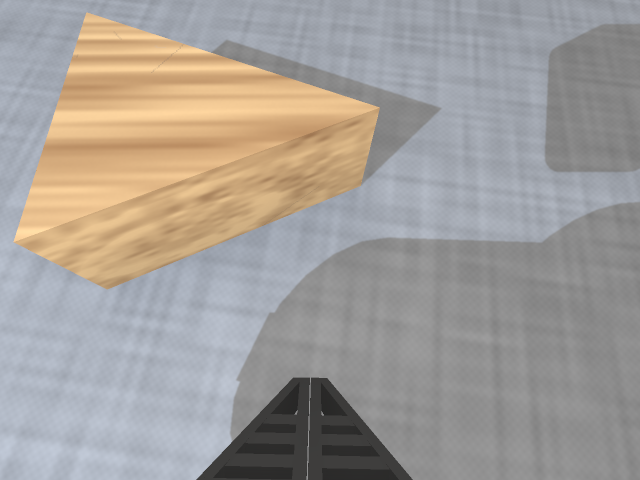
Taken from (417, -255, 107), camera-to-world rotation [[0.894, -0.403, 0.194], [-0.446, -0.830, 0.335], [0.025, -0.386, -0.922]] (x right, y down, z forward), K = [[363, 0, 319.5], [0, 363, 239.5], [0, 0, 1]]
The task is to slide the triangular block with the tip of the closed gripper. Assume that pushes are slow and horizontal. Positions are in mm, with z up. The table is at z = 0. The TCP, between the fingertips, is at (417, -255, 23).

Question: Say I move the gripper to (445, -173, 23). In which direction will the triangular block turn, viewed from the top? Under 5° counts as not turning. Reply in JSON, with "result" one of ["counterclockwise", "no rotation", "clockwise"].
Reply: {"result": "counterclockwise"}

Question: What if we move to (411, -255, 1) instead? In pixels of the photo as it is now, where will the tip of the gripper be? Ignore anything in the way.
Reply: (289, 401)

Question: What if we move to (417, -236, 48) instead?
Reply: (261, 280)

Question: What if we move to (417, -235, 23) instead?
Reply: (272, 307)

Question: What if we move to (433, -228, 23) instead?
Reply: (322, 256)
